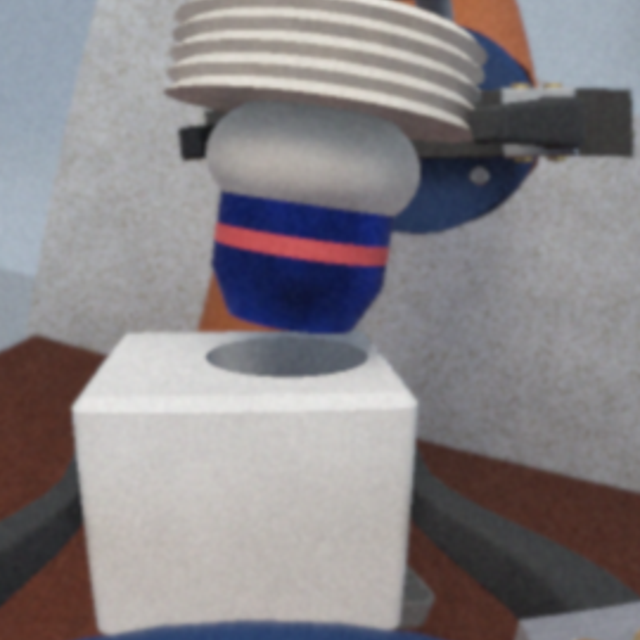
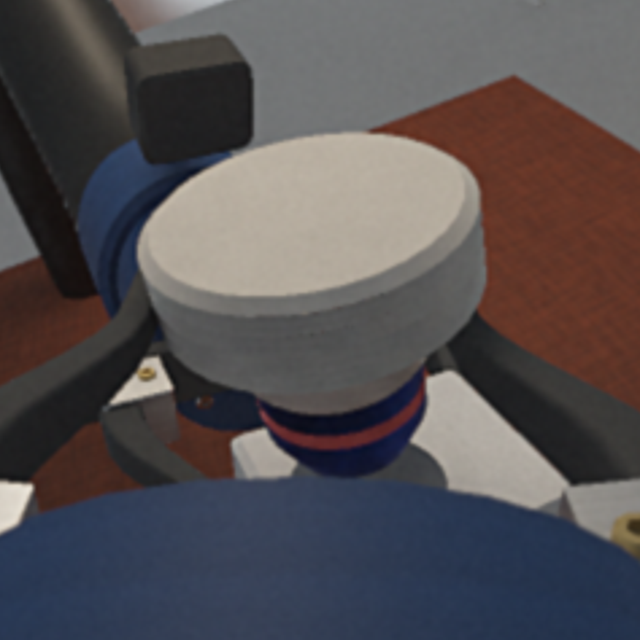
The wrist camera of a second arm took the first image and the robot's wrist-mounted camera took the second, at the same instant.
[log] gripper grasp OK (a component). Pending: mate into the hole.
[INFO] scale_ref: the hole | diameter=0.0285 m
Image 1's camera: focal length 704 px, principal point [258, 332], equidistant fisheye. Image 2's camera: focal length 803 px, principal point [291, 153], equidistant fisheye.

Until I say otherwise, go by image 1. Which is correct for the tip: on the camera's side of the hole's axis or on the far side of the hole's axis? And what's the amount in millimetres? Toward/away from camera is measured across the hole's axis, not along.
6.0 mm to the camera's side
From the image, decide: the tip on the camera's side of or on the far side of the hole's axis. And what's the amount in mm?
6.0 mm to the camera's side
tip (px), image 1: [290, 318]
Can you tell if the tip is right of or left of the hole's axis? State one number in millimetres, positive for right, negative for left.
0.7
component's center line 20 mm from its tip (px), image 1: [308, 196]
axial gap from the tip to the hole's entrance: 7.7 mm
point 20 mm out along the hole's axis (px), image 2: [368, 400]
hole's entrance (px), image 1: [286, 355]
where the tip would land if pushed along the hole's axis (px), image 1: [290, 364]
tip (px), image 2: [351, 435]
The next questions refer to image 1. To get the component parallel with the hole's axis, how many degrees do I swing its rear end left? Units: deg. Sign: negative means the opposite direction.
8
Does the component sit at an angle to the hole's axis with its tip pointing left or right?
left
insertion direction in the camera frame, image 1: [0.01, 0.98, 0.22]
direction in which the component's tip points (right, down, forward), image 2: [0.18, 0.89, 0.41]
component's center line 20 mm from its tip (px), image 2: [334, 349]
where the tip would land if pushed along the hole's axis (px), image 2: [351, 466]
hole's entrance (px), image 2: [367, 486]
